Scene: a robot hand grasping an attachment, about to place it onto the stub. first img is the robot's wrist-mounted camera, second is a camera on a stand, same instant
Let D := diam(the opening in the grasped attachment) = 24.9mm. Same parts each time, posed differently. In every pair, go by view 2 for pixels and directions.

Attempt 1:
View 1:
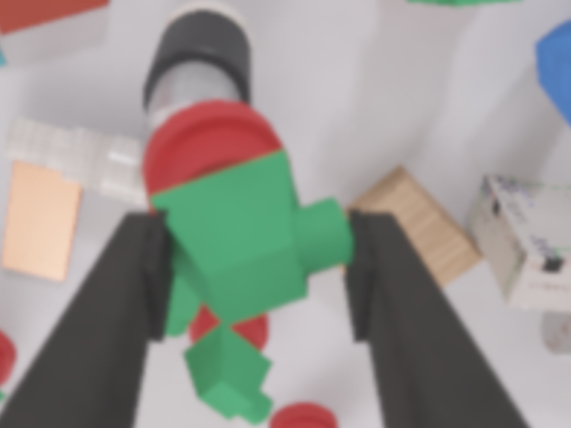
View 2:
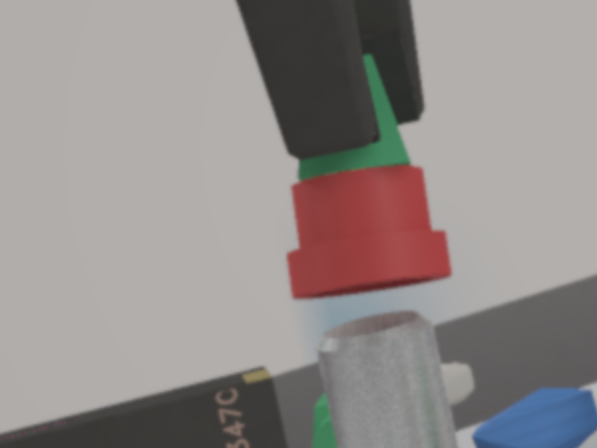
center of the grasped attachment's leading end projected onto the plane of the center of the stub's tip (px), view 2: (378, 317)

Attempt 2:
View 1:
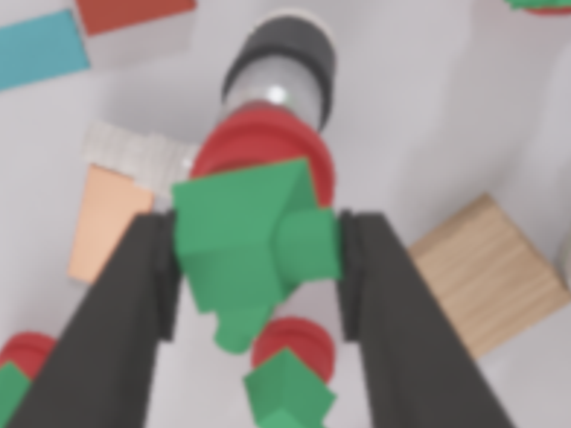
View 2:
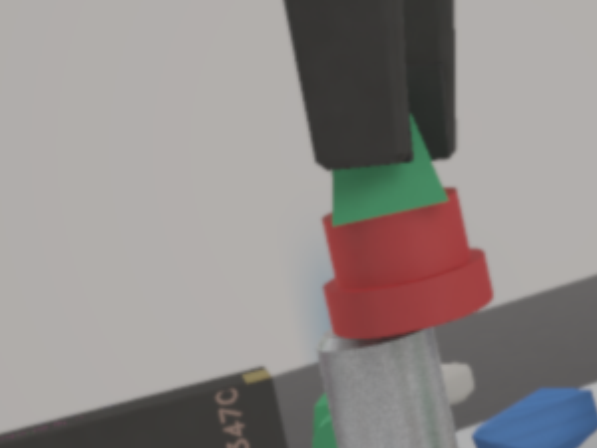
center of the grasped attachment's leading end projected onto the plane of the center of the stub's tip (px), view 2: (414, 316)

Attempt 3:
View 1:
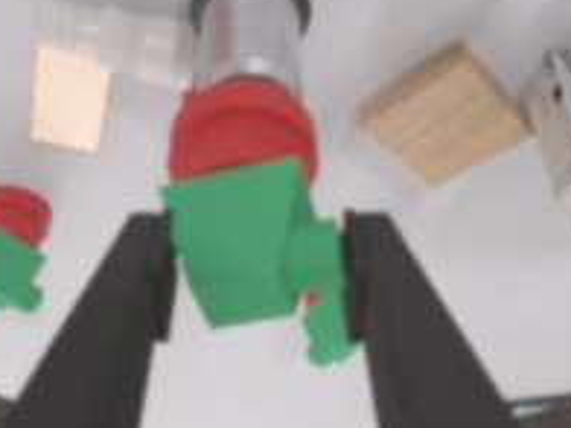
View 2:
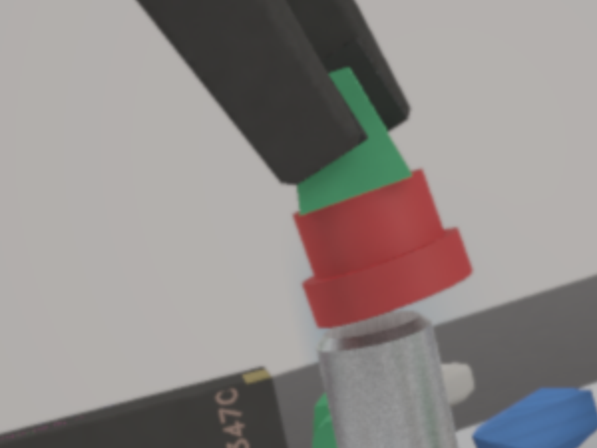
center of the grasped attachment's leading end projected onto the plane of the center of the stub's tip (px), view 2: (400, 320)
